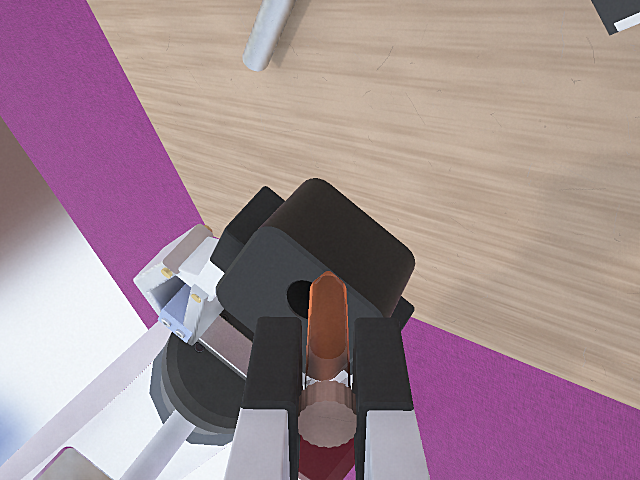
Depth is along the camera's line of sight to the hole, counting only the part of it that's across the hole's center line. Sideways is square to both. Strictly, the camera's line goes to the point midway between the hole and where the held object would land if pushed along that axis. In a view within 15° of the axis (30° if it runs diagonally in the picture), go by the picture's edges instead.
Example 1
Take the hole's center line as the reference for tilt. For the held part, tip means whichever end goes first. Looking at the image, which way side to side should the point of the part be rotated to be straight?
Right
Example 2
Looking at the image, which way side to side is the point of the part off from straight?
Left
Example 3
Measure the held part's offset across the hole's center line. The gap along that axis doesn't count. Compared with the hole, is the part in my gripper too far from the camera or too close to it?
It's too close to the camera.
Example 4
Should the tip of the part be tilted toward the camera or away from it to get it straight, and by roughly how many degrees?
Toward the camera, 13°
